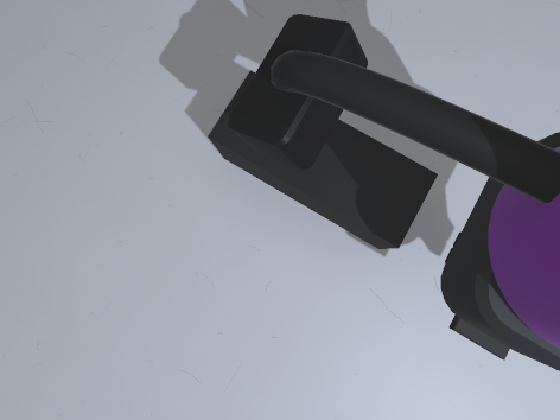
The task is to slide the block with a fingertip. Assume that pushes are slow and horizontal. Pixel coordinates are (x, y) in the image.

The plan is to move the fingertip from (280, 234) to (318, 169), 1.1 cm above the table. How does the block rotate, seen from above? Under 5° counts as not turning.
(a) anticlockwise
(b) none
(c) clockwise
b
